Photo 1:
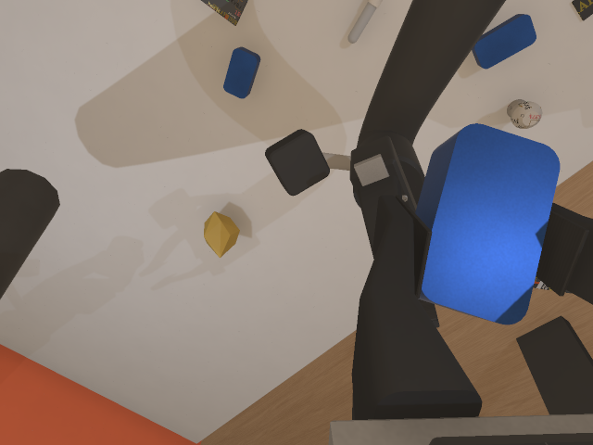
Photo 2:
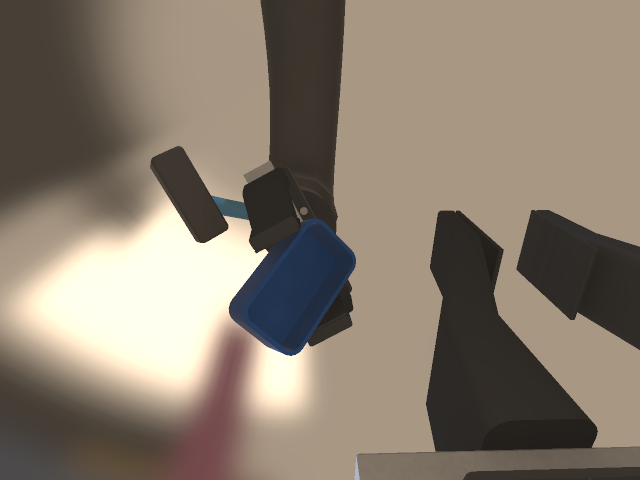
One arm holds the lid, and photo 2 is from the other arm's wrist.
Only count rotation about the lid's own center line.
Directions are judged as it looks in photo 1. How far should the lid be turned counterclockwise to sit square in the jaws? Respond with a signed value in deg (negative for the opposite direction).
18
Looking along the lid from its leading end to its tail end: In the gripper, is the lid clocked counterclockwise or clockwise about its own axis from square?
counterclockwise
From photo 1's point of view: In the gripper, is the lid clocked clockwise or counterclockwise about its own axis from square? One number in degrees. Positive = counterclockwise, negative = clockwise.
-18
